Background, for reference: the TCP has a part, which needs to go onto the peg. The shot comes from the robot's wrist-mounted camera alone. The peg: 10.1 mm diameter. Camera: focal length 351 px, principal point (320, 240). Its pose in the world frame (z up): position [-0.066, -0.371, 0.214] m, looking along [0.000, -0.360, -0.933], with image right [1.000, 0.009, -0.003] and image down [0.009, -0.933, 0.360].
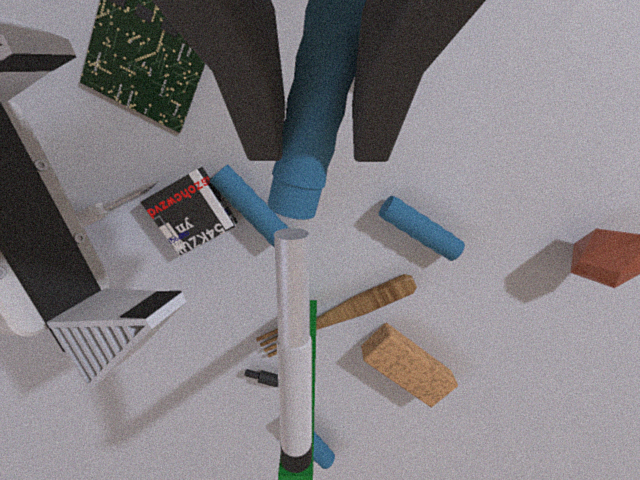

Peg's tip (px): (291, 233)
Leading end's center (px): (291, 209)
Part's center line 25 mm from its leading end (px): (311, 125)
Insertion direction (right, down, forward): [-0.01, 0.93, 0.36]
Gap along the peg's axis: 5.6 mm
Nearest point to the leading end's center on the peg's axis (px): (291, 215)
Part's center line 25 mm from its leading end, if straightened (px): (289, 122)
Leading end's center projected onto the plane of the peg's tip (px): (291, 227)
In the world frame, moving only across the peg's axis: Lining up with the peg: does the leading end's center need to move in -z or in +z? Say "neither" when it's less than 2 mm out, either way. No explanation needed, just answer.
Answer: +z
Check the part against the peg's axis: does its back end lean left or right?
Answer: Right
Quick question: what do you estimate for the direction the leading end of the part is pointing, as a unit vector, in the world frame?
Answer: [-0.24, -0.97, -0.05]
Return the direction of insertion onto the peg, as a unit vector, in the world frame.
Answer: [0.00, -1.00, 0.00]
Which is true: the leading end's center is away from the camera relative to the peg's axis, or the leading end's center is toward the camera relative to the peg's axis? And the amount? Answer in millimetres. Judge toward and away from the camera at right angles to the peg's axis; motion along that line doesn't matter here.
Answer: 5.8 mm away
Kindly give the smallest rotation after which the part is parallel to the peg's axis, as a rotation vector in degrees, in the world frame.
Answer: [-3, 0, 14]
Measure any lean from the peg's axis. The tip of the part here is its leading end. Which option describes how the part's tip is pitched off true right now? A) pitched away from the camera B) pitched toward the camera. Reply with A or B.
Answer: A
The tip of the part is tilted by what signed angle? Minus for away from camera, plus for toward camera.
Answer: -4°
